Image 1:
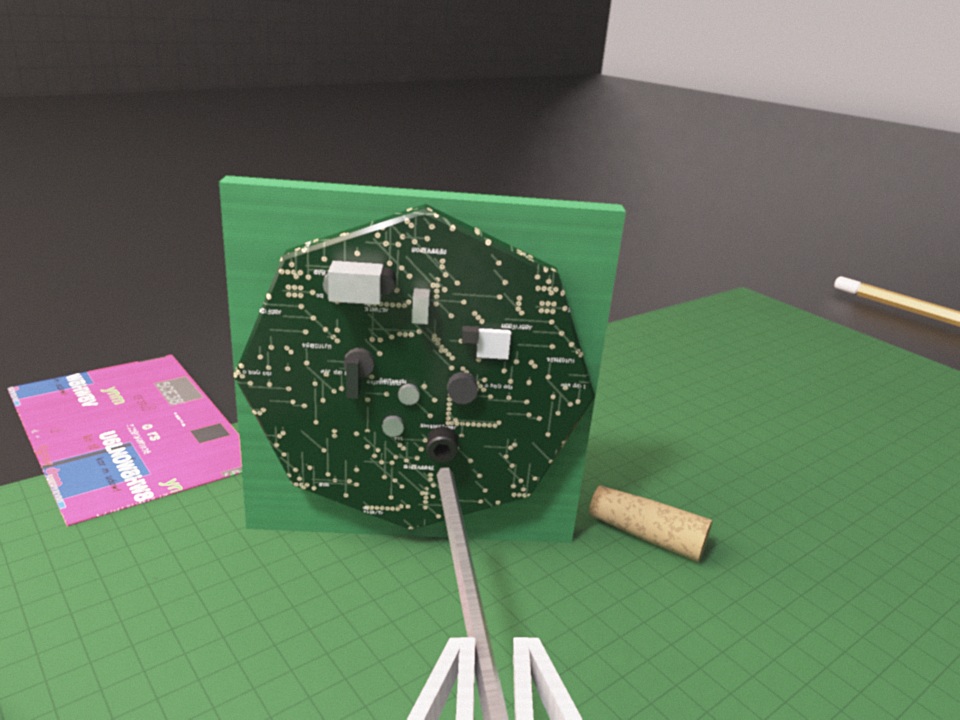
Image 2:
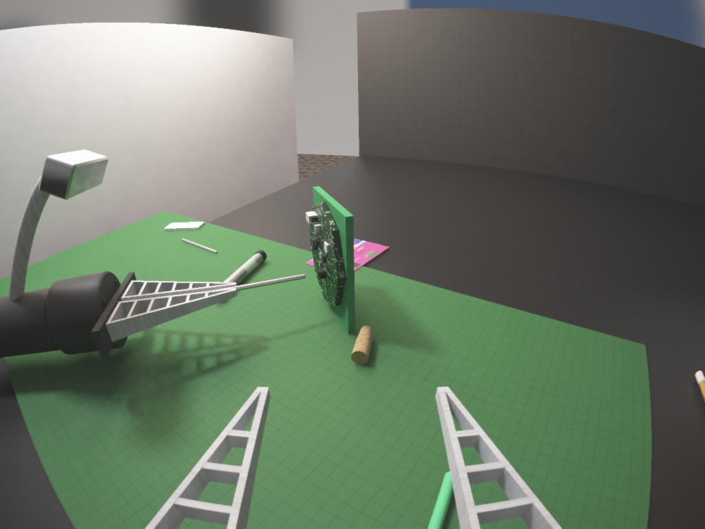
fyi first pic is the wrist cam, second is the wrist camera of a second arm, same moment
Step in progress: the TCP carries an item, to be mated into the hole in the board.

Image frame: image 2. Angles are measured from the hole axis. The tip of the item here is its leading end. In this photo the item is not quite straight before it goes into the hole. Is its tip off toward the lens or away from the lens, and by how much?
Away from the lens, 8°

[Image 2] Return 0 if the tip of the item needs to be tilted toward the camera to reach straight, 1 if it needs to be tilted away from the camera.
0

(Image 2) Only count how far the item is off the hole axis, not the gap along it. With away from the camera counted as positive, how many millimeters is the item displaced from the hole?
-1.3 mm
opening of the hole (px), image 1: [442, 451]
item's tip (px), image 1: [444, 473]
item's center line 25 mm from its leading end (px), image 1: [458, 540]
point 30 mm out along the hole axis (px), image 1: [438, 530]
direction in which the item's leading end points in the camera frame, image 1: [-0.16, -0.41, 0.90]
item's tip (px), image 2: [305, 276]
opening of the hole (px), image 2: [318, 274]
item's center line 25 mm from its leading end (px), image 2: [274, 281]
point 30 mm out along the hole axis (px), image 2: [281, 281]
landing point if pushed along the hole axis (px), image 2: [318, 273]
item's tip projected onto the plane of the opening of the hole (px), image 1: [445, 446]
